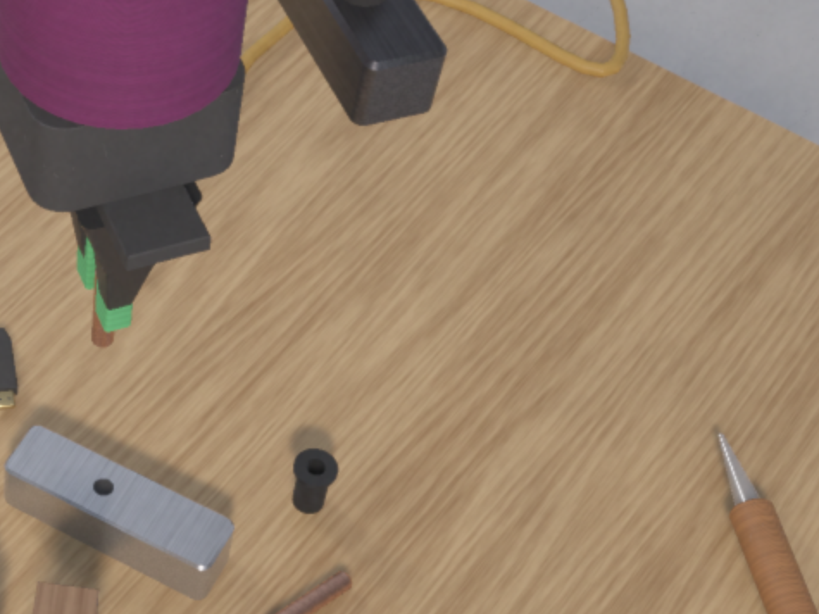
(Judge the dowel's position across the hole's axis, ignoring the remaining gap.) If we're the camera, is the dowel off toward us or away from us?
toward us

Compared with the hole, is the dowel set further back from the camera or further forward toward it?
Further forward

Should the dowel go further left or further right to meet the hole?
right
